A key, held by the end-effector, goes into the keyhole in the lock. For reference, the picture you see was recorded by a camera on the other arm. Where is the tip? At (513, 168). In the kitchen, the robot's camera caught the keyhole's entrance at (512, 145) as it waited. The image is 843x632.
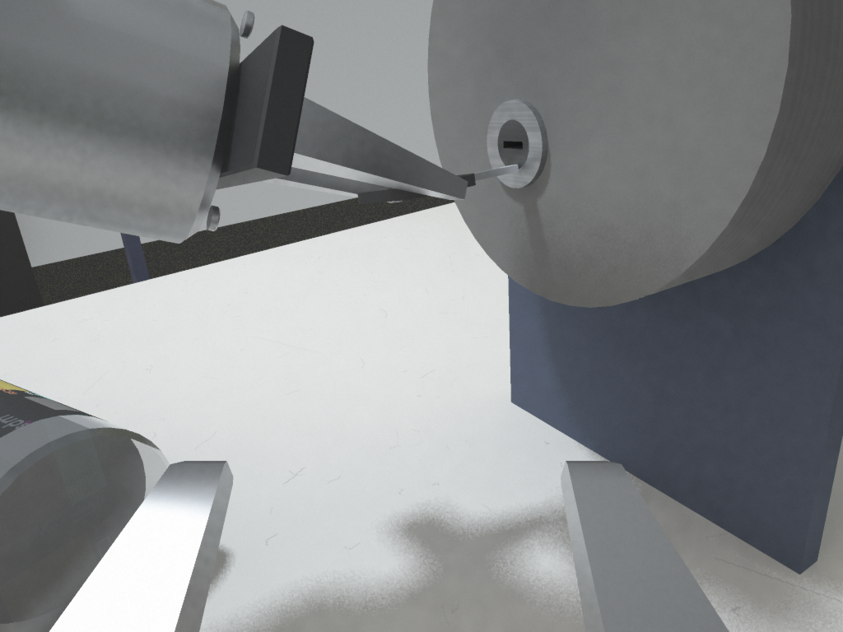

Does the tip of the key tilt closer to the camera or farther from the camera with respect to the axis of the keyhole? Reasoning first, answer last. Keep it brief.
Tip at (513, 168)
50 mm back along its center line: (389, 194)
If it were straight, that would be at (367, 192)
The difference has a component of 17.2 px closer to the camera
At about 1.7 px/mm, that's 17.2 / 1.7 = 10.1 mm
Its rear end leans asin(10.1 / 50) = 12° that way, so its tip points farther from the camera
Answer: Farther
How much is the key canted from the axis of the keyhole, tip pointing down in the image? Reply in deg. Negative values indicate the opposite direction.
-1
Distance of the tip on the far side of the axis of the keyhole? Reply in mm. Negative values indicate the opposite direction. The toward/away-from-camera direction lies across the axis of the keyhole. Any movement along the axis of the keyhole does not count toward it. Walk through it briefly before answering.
Tip at (513, 168), keyhole at (512, 145)
Gap along the axis ≈ 0.4 mm
Pushed straight in, it lands at (514, 168)
Its miss has a component of 1.2 px farther from the camera
Scale that way ≈ 2.11 px/mm
Offset = 1.2 / 2.11 = 0.6 mm
Answer: 0.6
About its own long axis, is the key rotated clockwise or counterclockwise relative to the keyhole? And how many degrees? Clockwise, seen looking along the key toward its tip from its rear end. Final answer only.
Counterclockwise, 8°
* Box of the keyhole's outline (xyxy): [503, 140, 522, 149]
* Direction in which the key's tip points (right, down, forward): [0.73, -0.29, 0.62]
